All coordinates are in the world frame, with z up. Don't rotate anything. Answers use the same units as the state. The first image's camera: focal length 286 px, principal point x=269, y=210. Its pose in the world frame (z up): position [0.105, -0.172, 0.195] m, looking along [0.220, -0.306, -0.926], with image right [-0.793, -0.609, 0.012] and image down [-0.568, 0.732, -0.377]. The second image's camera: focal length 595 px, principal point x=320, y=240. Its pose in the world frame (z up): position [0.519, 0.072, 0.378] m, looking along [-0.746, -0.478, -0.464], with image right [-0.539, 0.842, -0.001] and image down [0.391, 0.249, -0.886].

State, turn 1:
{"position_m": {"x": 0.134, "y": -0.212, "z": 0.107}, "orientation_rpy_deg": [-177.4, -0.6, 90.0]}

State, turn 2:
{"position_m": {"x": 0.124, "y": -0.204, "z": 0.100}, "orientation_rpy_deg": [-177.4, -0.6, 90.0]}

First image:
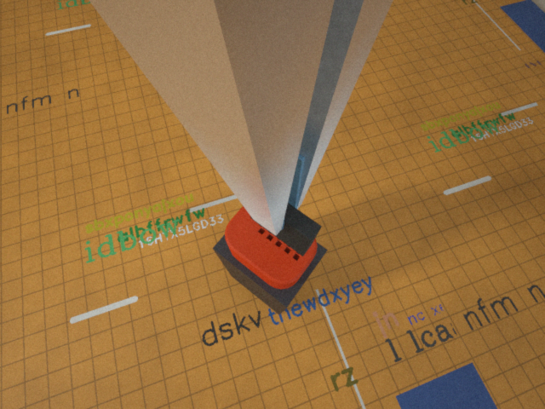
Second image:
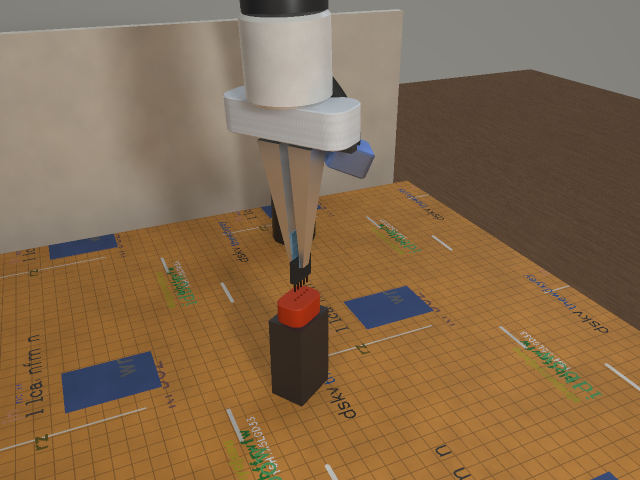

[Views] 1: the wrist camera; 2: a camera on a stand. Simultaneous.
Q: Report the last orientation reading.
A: [-177.4, -0.6, 90.0]
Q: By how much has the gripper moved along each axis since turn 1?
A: {"x": -0.010, "y": 0.008, "z": -0.007}
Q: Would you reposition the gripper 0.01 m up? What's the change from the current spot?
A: {"x": 0.000, "y": 0.000, "z": 0.010}
